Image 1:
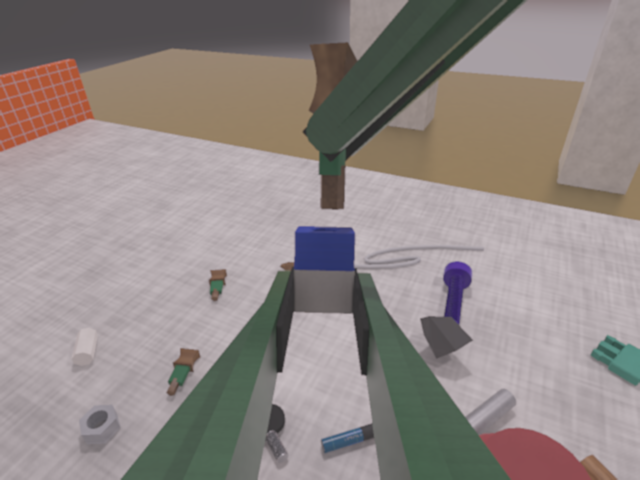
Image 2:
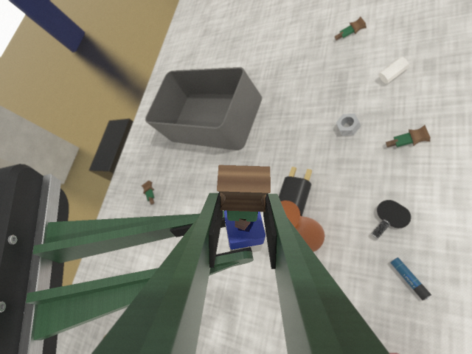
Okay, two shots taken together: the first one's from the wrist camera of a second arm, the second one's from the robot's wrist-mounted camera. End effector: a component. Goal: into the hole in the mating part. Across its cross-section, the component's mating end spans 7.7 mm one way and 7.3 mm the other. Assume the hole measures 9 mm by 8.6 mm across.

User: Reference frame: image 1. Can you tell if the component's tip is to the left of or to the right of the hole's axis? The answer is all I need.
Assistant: Right
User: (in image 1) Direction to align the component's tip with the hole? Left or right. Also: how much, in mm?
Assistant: 2 mm left
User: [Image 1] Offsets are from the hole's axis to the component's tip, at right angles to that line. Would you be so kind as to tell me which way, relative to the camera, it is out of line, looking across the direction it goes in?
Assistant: Toward the camera
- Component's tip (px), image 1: (331, 209)
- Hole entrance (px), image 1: (325, 229)
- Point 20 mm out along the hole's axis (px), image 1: (326, 164)
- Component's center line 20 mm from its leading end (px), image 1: (333, 141)
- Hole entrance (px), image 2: (244, 223)
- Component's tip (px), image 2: (241, 222)
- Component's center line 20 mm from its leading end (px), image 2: (242, 206)
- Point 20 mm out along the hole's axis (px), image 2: (245, 208)
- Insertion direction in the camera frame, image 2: [0.01, 0.48, 0.87]
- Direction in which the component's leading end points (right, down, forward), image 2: [0.01, 0.48, 0.87]
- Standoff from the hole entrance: 6 mm
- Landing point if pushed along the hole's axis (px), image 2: (241, 227)
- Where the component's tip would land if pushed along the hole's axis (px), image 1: (330, 230)
